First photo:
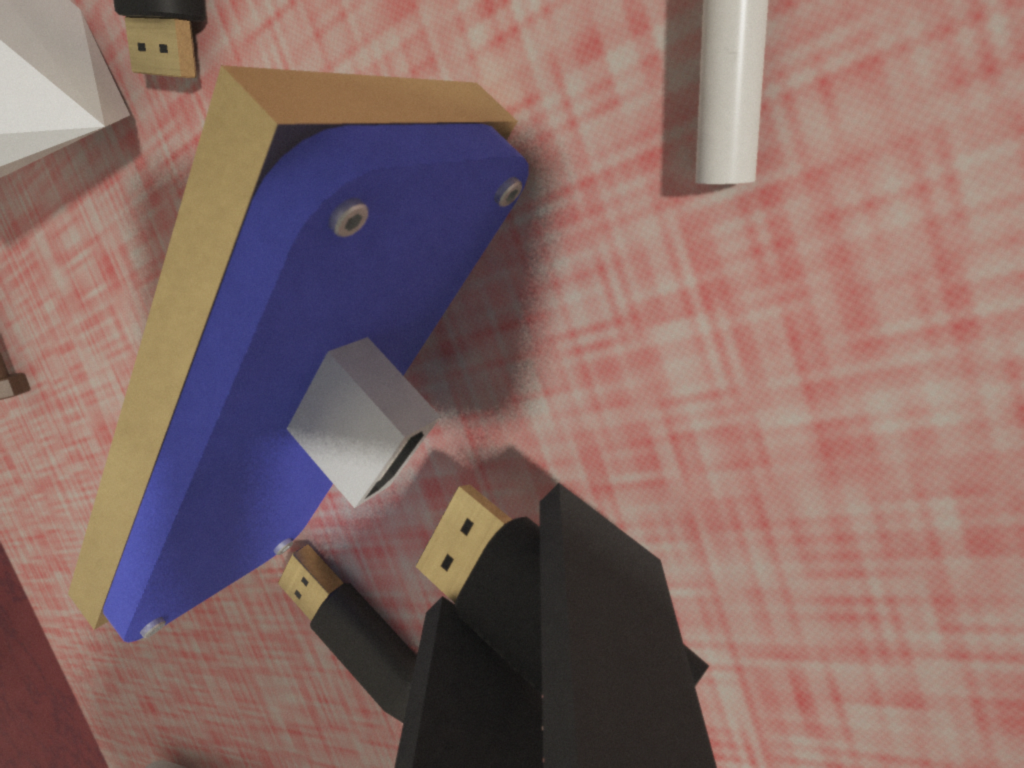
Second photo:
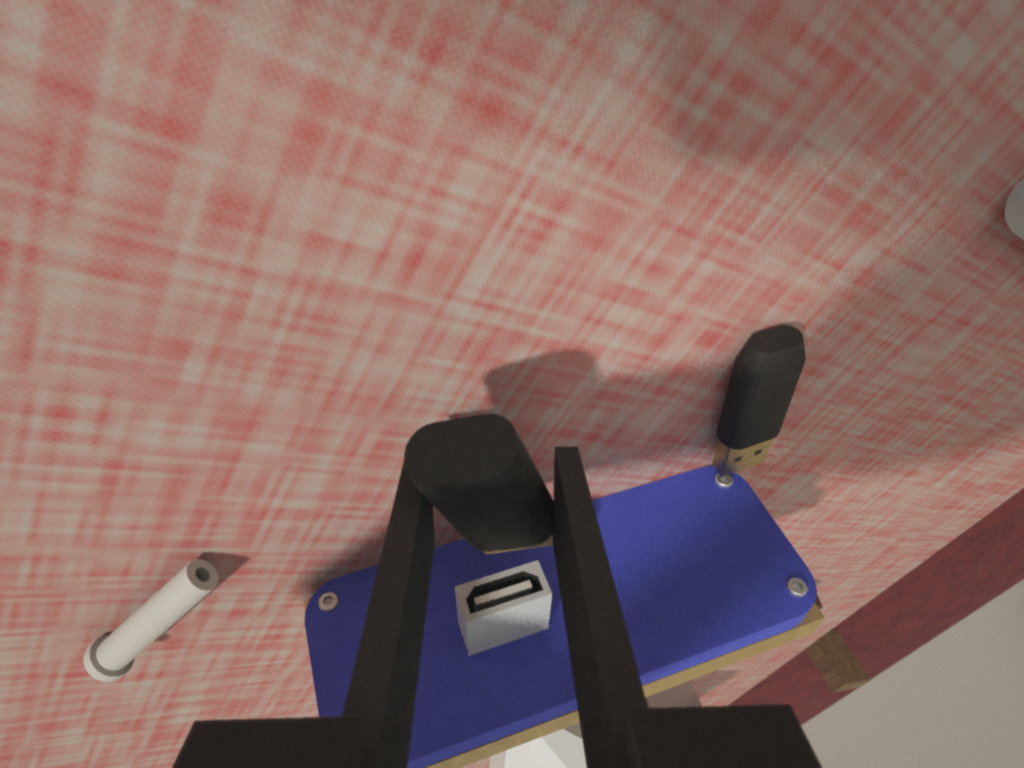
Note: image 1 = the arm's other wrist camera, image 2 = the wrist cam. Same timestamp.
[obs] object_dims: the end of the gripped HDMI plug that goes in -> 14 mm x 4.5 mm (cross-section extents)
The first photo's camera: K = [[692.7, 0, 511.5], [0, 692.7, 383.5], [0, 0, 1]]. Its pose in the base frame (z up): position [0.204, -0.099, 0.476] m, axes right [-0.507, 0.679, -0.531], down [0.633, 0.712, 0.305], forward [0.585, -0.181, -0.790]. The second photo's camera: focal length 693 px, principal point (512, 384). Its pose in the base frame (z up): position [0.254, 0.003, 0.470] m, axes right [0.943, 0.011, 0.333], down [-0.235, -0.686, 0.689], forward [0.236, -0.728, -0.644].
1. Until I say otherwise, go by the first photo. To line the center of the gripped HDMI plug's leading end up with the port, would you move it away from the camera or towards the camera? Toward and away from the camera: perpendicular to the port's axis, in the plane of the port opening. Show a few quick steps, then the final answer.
The first photo: tip at (445, 523), port at (396, 463)
The second photo: tip at (522, 537), port at (503, 590)
Let g be the gap along the axis, d the offset away from the first photo's camera, and s the offset to the right in the first photo
s ≈ -0.5 mm
In the first photo it looks 11.1 mm out along the axis: 0.98 g + 0.21 d = 11.1
In the second photo it looks 9.2 mm out along the axis: 0.45 g + 0.78 d + 0.43 s = 9.2
Solving: g = 10.0 mm, d = 6.3 mm
So: Towards

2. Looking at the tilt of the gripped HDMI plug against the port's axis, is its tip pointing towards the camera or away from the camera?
Away

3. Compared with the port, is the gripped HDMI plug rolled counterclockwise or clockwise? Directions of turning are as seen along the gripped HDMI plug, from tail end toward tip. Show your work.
Across its tip, its midline runs from (424, 562) to (466, 483)
Matched to the port, that would run from (433, 558) to (457, 487)
So it's rolled about 18° clockwise
So: Clockwise

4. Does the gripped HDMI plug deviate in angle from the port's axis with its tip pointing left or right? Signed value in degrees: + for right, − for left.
-7
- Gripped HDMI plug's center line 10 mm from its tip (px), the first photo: (495, 567)
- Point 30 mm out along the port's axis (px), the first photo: (546, 633)
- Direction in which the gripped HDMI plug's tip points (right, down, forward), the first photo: [-0.73, -0.52, 0.44]
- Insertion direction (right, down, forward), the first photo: [-0.68, -0.71, 0.18]
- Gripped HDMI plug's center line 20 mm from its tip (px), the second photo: (494, 498)
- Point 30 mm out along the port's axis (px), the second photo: (503, 500)
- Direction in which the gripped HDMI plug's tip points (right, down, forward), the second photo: [0.24, 0.50, 0.83]
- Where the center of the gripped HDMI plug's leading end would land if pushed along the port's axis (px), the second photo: (521, 564)
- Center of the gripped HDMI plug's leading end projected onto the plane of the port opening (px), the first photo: (399, 472)

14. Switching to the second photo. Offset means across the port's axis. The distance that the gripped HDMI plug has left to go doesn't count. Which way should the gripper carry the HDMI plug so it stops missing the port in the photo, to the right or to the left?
It should carry it to the left.

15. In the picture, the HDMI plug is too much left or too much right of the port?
Too much right
